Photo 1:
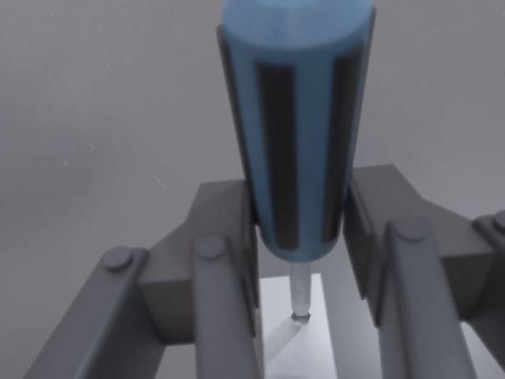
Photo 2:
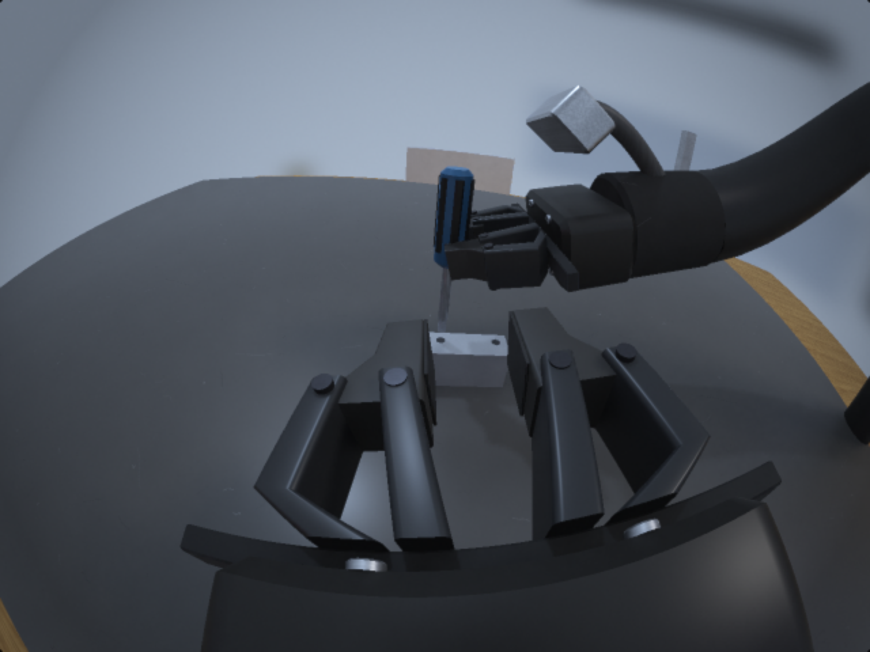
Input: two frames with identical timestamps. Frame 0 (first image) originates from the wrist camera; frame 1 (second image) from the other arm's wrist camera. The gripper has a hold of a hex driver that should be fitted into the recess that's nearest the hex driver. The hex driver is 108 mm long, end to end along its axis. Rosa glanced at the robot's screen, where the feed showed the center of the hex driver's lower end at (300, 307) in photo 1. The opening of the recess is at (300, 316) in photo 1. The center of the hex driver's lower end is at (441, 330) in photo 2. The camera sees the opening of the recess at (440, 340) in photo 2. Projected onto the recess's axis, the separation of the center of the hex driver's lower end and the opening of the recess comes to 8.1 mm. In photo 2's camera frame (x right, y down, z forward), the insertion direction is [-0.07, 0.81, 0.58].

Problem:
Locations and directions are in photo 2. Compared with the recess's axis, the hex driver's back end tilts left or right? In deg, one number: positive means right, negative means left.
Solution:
0

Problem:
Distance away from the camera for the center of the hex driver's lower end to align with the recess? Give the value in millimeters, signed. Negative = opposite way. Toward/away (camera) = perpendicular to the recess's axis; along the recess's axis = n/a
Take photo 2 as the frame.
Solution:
-0.1

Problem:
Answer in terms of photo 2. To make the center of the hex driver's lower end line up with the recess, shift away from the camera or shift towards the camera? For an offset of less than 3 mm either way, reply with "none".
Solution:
none
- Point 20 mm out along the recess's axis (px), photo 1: (300, 294)
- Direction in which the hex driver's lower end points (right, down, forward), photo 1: [0.10, 0.59, 0.80]
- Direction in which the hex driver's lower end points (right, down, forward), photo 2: [-0.07, 0.81, 0.58]
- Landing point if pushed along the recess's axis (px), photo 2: (440, 339)
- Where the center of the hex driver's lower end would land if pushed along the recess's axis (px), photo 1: (301, 316)
